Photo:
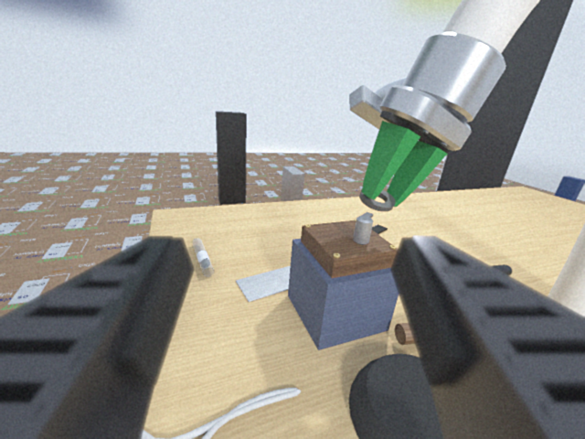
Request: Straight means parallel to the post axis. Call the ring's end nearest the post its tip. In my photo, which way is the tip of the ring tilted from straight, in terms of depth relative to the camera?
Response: Away from the camera
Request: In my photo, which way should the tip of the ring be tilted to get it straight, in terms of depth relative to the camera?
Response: Toward the camera
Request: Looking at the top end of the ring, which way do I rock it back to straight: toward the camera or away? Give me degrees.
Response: Away from the camera, 11°
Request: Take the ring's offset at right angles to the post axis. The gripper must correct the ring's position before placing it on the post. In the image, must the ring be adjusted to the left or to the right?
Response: To the left
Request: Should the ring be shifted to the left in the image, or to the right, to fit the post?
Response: It should be shifted to the left.
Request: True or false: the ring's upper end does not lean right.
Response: false
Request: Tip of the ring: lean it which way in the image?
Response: Right
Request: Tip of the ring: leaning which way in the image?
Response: Left
